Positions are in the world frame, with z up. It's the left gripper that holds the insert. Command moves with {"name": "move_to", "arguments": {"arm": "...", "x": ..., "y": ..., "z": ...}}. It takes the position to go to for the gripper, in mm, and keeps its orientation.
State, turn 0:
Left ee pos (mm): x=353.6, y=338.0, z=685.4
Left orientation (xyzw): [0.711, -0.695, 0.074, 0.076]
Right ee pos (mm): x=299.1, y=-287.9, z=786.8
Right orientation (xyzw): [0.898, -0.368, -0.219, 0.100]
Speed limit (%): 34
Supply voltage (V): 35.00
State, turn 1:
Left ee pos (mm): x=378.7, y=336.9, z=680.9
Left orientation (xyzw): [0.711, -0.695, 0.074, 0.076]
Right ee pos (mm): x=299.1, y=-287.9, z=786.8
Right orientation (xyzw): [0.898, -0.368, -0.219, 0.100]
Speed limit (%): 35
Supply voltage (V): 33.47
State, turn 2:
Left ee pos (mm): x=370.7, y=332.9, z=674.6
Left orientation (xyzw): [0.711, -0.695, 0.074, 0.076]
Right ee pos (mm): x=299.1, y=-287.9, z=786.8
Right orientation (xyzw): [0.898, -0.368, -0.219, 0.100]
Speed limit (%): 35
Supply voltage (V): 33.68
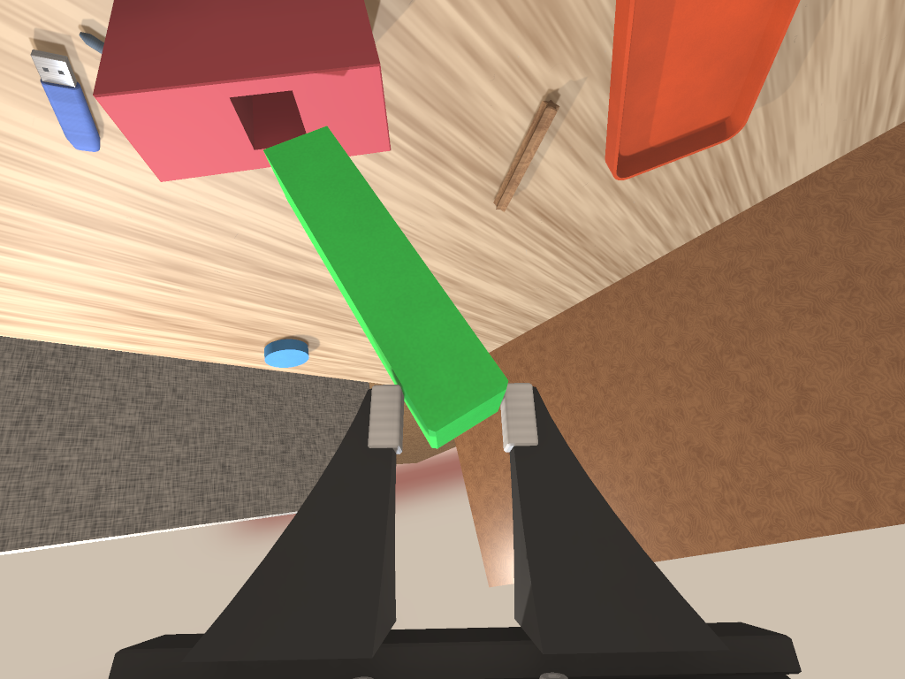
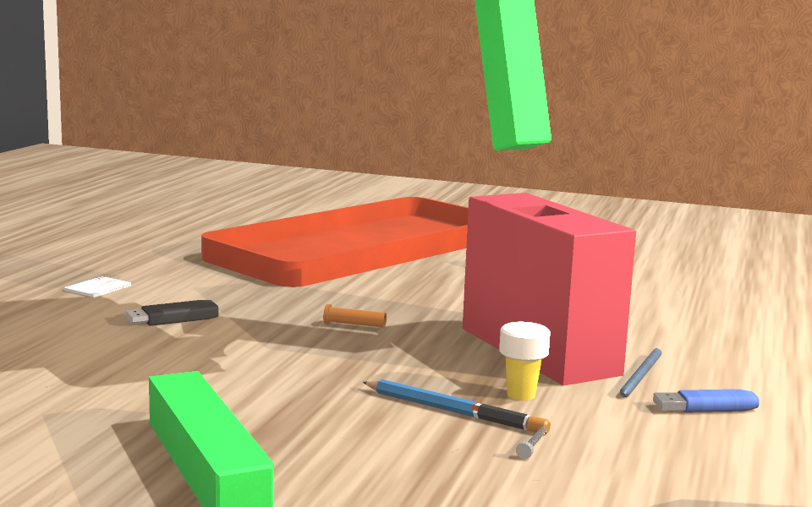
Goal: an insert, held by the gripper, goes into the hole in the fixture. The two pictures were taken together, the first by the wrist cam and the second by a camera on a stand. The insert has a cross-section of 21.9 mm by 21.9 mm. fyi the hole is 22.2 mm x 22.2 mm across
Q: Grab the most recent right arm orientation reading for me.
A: [0.898, -0.368, -0.219, 0.100]
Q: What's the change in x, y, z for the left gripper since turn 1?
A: x=-8.0, y=-4.0, z=-6.3
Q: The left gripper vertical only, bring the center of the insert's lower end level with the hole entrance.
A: {"name": "move_to", "arguments": {"arm": "left", "x": 370.7, "y": 332.9, "z": 642.5}}
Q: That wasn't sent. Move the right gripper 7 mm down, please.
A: {"name": "move_to", "arguments": {"arm": "right", "x": 299.1, "y": -287.9, "z": 779.8}}
